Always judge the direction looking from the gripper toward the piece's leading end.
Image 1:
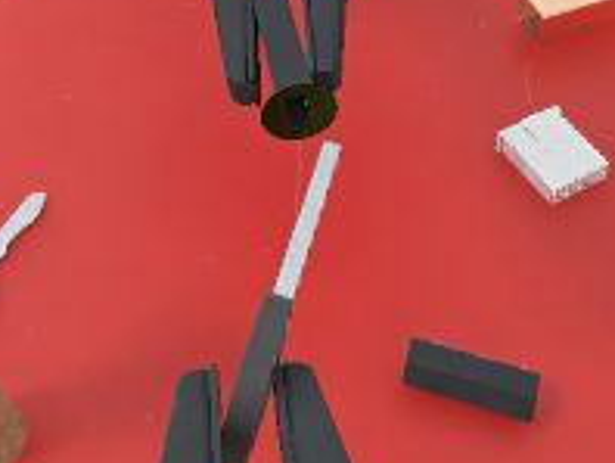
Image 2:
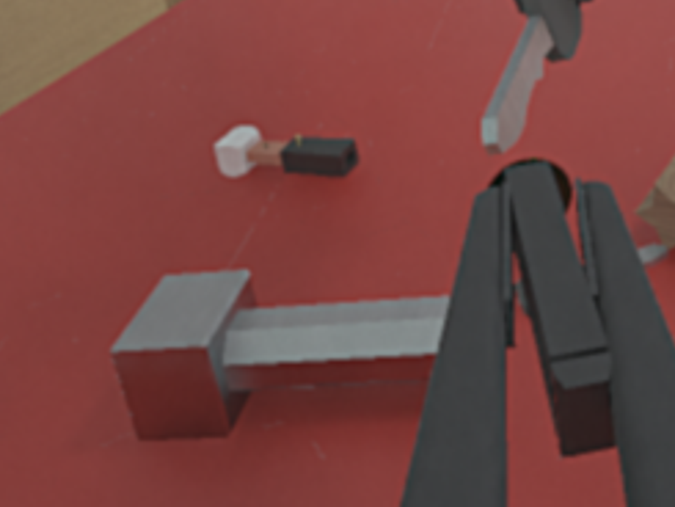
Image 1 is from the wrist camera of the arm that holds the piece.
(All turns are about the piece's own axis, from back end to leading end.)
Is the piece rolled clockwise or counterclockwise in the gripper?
clockwise
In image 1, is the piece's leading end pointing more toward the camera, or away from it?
away
